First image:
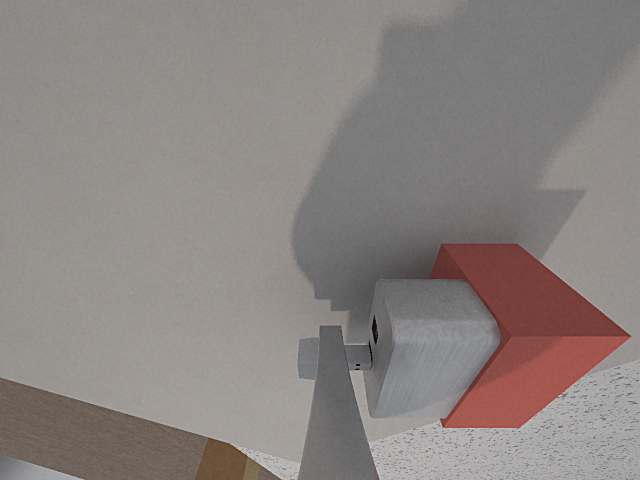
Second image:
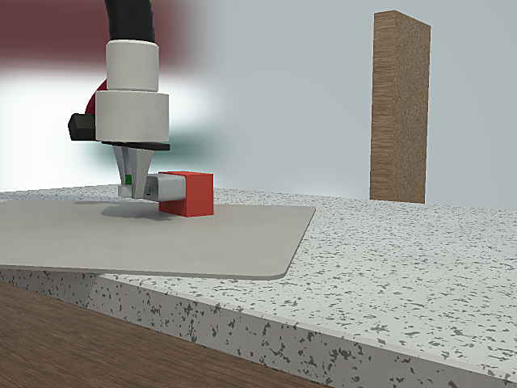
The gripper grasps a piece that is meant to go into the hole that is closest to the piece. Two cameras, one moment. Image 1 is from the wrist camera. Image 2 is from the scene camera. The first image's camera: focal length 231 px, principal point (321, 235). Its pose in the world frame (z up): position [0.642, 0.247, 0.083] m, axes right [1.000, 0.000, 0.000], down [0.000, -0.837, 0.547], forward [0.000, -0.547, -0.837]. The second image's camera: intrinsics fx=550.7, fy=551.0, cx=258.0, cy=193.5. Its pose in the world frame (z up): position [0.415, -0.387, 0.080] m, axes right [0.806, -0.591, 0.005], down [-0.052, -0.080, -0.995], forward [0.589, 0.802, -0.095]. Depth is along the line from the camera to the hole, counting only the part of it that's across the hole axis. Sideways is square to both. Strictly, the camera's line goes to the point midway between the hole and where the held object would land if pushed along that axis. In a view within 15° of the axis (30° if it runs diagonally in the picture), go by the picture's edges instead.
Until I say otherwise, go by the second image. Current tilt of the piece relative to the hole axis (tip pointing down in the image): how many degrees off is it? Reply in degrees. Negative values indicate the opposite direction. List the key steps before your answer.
Tip at (148, 190)
30 mm back along its center line: (121, 191)
If it were straight, that would be at (121, 191)
The difference has a component of 0.0 px up in the image
At about 0.98 px/mm, that's 0.0 / 0.98 = 0.0 mm
Its rear end leans asin(0.0 / 30) = 0° that way
Final answer: 0
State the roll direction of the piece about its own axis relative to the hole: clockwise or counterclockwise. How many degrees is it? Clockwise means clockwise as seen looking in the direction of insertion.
1° clockwise
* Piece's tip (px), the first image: (369, 358)
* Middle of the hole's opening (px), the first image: (369, 354)
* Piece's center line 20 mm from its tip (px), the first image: (323, 358)
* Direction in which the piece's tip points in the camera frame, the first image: [1.00, 0.00, 0.00]
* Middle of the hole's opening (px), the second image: (147, 191)
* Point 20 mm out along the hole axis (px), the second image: (130, 192)
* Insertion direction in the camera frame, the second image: [0.81, -0.05, 0.59]
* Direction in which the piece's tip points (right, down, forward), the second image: [0.81, -0.05, 0.59]
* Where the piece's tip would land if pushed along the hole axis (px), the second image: (148, 190)
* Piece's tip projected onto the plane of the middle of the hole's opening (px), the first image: (370, 358)
